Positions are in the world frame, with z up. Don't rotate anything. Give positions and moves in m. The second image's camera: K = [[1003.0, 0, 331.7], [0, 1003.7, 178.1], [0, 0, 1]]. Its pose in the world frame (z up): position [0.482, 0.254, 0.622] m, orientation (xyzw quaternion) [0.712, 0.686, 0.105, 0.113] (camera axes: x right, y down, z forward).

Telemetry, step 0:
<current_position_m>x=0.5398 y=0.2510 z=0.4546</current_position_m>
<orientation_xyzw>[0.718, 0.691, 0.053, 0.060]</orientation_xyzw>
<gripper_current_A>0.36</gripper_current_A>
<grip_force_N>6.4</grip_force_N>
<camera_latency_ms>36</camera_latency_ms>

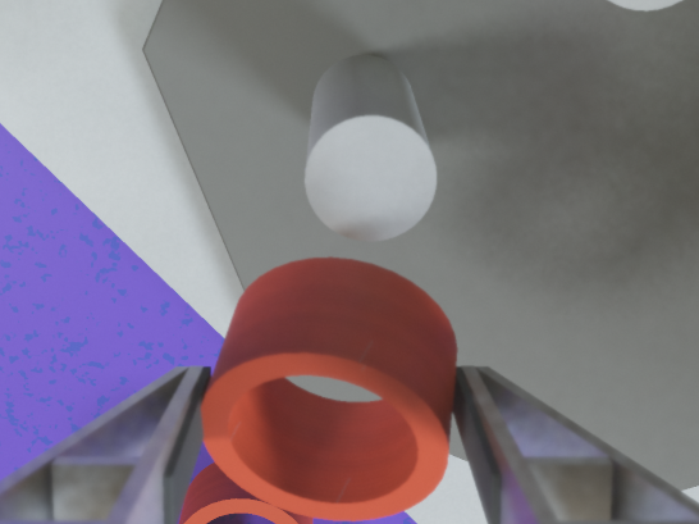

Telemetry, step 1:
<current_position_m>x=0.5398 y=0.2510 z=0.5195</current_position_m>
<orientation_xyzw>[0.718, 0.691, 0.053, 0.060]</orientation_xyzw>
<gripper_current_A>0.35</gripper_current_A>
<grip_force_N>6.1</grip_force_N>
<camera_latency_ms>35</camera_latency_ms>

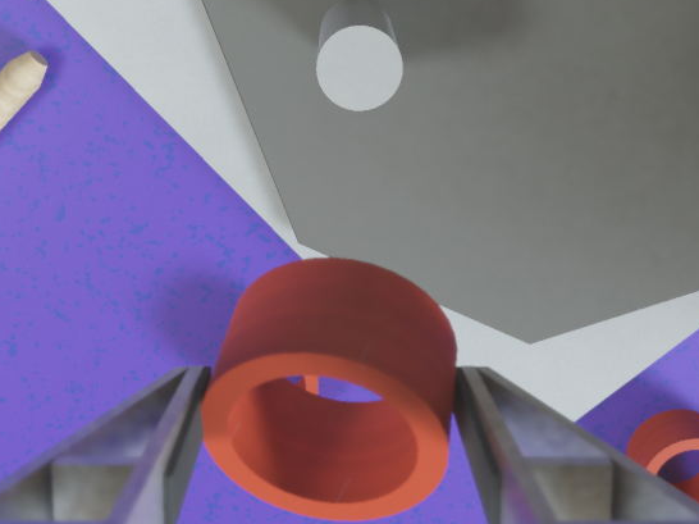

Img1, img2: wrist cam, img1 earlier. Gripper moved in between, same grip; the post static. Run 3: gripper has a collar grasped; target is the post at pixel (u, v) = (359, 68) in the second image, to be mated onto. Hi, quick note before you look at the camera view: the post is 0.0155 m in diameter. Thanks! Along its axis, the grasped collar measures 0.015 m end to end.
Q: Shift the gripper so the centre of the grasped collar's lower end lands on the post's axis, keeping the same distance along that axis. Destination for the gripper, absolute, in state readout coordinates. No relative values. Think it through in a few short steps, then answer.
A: Now at x=0.5398 y=0.2510 z=0.5195
Move by x=-0.0179 y=0.0038 z=0.0000
x: 0.5398 - 0.0179 = 0.5219
y: 0.2510 + 0.0038 = 0.2548
z: 0.5195 + 0.0000 = 0.5195
So: x=0.5219 y=0.2548 z=0.5195
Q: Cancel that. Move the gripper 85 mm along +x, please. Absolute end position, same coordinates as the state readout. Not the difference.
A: x=0.6248 y=0.2510 z=0.5195
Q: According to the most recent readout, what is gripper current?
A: 0.35 A
